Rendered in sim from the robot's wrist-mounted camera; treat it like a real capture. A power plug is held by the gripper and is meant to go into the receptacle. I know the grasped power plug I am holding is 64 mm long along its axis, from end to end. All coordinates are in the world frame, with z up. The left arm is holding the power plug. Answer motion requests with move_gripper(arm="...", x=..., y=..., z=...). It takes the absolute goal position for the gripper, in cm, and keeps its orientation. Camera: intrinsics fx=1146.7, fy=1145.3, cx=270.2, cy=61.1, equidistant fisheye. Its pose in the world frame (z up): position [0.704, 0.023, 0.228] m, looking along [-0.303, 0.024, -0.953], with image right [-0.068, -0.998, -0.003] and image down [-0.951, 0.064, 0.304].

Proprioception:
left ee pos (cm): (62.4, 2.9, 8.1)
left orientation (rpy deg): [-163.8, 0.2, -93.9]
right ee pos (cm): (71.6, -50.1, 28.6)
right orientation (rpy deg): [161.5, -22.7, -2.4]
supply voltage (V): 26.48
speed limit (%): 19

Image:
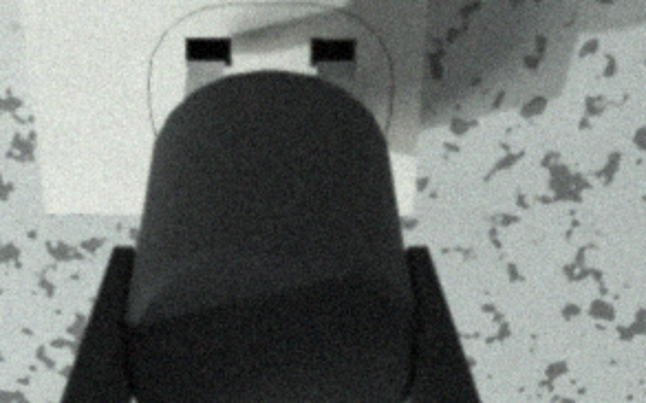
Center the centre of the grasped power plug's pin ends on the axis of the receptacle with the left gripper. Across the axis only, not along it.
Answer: move_gripper(arm="left", x=62.4, y=2.9, z=8.1)
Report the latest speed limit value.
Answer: 19%
